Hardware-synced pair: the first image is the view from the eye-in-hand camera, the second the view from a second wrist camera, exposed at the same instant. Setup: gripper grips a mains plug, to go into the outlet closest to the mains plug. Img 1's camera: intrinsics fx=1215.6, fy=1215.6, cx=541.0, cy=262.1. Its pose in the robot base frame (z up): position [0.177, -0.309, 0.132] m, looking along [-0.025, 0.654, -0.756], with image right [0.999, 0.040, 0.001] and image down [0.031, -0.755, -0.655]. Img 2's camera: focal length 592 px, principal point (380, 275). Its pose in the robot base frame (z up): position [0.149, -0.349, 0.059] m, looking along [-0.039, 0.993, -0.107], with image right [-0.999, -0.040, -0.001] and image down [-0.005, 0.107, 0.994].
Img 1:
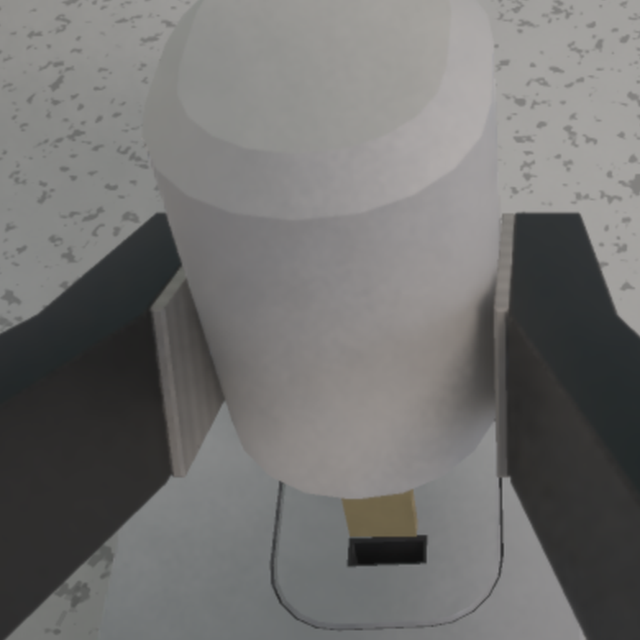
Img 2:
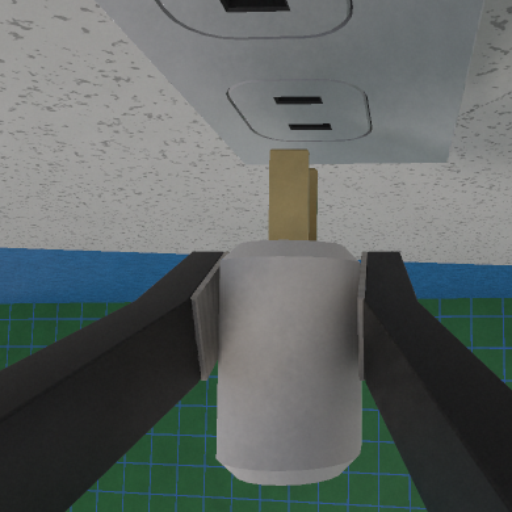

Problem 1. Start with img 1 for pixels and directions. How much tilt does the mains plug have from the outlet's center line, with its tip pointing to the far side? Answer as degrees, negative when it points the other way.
-2
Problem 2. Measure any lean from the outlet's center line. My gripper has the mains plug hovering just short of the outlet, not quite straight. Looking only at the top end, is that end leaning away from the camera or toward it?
Away from the camera.
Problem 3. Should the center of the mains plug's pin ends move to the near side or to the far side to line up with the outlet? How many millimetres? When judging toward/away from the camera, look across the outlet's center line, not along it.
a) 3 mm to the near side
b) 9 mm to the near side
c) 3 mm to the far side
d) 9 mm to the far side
c
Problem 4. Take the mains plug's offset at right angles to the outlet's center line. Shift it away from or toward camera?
Away
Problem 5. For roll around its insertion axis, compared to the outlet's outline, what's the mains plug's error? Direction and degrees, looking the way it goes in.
Clockwise 2°
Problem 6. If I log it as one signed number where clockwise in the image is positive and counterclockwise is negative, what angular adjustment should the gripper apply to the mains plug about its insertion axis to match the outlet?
-2°
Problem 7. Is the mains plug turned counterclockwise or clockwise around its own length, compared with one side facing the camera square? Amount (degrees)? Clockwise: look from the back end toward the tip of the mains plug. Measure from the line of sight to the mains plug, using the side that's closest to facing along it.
Clockwise, 13 deg
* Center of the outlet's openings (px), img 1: (389, 496)
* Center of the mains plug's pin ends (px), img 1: (390, 474)
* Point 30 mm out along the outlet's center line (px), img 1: (357, 320)
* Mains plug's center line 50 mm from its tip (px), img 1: (323, 66)
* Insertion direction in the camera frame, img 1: [0.00, 0.65, 0.76]
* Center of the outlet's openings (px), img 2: (304, 114)
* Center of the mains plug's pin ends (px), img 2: (295, 159)
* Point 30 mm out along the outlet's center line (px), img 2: (302, 279)
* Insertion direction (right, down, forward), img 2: [0.00, -0.99, 0.11]
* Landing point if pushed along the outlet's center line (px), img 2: (296, 108)
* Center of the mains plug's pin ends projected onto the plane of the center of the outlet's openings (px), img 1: (398, 521)
